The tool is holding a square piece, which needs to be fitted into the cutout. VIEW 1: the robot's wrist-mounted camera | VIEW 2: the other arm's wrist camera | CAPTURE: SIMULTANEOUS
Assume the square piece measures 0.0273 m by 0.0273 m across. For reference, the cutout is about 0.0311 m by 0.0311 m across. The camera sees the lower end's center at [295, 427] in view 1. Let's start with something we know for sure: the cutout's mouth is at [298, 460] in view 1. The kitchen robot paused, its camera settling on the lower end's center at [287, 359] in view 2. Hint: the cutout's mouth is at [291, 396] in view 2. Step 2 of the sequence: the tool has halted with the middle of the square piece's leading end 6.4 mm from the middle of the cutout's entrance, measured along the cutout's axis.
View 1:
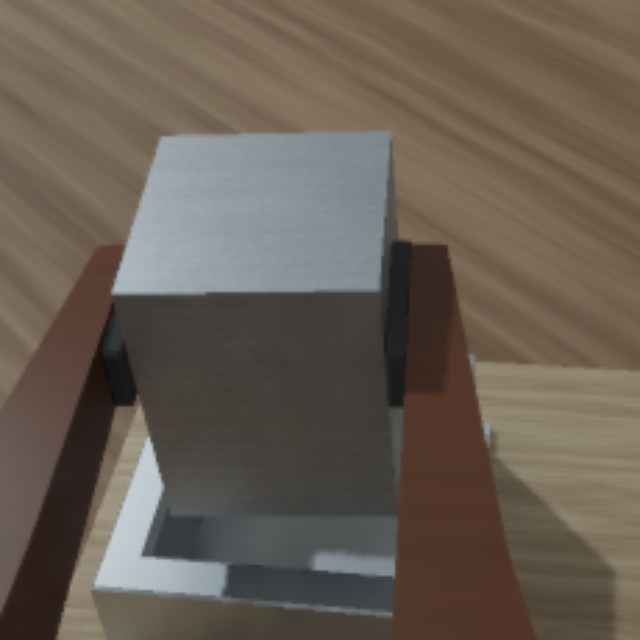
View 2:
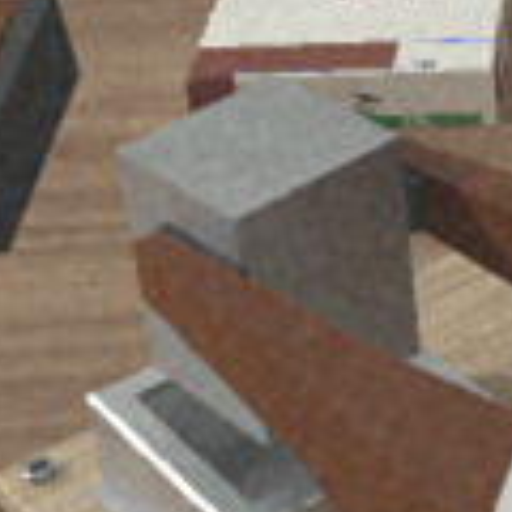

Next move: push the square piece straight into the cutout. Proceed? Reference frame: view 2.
No. Twist the square piece 5° clockwise, as seen from its tail end. Then slide it straight in.
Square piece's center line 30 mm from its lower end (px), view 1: [267, 249]
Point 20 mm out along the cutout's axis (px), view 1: [283, 352]
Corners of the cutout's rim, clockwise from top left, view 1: [211, 366], [430, 380], [402, 572], [150, 551]
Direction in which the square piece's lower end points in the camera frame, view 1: [0.06, 0.78, 0.62]
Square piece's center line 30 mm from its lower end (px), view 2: [262, 181]
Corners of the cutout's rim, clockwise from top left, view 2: [142, 395], [323, 308], [441, 398], [254, 498]
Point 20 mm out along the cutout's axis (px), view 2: [276, 280]
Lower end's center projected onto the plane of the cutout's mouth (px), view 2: [292, 396]
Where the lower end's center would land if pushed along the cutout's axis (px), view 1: [300, 459]
